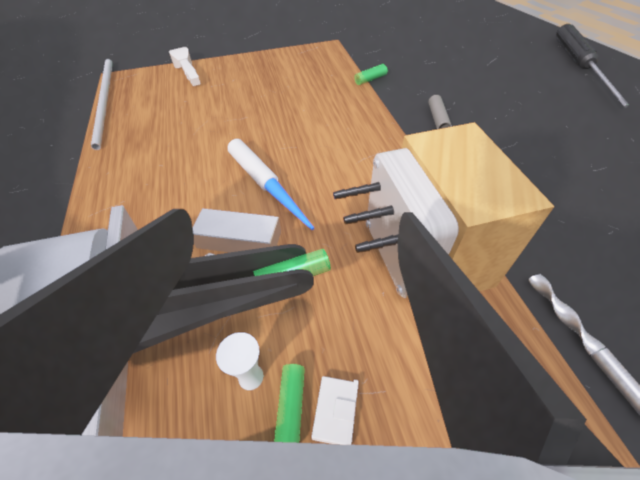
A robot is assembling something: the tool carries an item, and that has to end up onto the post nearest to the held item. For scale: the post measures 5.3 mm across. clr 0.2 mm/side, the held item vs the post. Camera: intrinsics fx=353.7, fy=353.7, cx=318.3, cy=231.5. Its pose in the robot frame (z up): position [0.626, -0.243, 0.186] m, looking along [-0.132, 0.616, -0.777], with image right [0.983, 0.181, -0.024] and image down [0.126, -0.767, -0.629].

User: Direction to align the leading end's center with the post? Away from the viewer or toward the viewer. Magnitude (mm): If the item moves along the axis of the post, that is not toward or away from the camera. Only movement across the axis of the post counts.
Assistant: Toward, 3 mm
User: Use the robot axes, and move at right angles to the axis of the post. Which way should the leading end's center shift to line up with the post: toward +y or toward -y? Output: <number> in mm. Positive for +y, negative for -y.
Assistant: 0
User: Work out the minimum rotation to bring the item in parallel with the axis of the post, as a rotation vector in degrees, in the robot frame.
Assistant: [-1, 1, -5]
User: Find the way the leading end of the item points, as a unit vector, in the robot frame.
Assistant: [0.86, 0.51, 0.02]
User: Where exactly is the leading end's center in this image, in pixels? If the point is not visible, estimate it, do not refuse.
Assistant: (326,259)
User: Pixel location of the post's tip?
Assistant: (356,248)
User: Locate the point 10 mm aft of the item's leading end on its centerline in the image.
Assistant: (306,266)
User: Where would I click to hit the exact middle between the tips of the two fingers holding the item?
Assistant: (309,266)
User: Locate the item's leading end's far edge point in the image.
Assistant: (324,259)
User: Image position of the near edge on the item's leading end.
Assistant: (328,259)
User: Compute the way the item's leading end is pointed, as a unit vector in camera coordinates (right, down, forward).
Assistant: [0.94, -0.30, 0.18]
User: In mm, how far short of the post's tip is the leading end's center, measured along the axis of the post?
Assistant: 14 mm
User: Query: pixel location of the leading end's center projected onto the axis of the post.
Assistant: (326,255)
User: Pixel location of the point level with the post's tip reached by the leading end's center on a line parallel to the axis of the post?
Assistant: (355,252)
